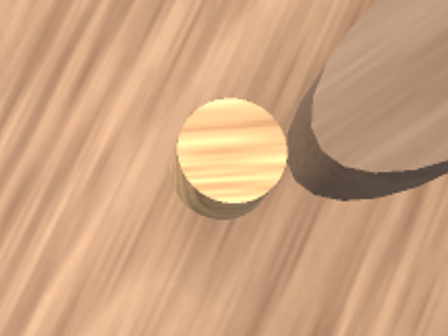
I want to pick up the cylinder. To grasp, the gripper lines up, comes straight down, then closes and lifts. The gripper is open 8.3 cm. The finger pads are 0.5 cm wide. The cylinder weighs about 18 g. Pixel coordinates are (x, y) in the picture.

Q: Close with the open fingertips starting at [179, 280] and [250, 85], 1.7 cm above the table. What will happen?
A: It's held firmly, and lifts cleanly.
